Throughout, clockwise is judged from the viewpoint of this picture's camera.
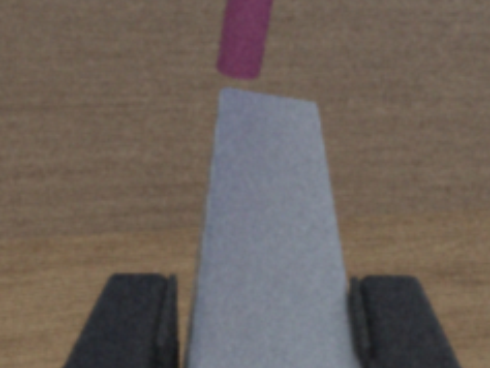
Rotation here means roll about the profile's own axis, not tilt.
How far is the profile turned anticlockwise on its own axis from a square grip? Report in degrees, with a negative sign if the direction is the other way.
-10
